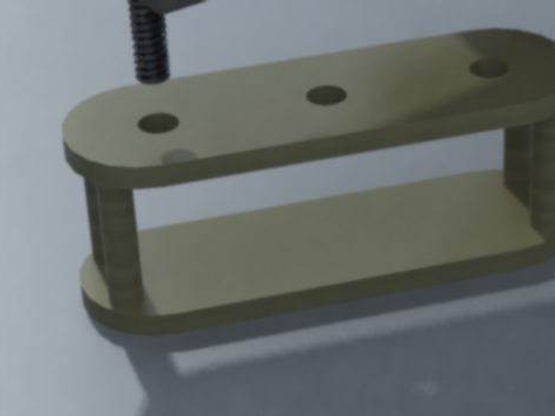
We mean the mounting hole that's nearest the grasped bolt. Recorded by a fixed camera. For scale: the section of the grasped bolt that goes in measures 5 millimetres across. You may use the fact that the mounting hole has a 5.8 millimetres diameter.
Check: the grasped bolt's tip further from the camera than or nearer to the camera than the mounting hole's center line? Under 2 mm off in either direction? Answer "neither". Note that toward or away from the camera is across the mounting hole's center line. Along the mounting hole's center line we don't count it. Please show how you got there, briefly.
Leading end at (153, 76), mounting hole at (158, 123)
Gap along the axis ≈ 7.3 mm
Pushed straight in, it lands at (157, 123)
Its miss has a component of 0.2 px further from the camera
Scale that way ≈ 3.58 px/mm
Offset = 0.2 / 3.58 = 0.1 mm
=> neither
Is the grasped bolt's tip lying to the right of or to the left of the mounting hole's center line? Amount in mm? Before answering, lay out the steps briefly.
Leading end at (153, 76), mounting hole at (158, 123)
Gap along the axis ≈ 7.3 mm
Pushed straight in, it lands at (157, 123)
Its miss has a component of 0.9 px to the left
Scale that way ≈ 7.22 px/mm
Offset = 0.9 / 7.22 = 0.1 mm
=> 0.1 mm left
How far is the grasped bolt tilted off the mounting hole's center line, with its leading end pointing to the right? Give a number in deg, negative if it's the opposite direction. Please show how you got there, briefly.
Leading end at (153, 76)
10 mm back along its center line: (146, 11)
If it were straight, that would be at (146, 11)
The difference has a component of 0.1 px to the right
At about 7.46 px/mm, that's 0.1 / 7.46 = 0.0 mm
Its top leans asin(0.0 / 10) = 0° that way
=> 0
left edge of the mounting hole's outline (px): (137, 125)
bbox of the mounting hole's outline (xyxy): [137, 112, 179, 133]
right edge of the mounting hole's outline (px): (179, 121)
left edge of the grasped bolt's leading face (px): (135, 78)
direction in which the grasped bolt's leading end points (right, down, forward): [0.01, 0.80, 0.61]
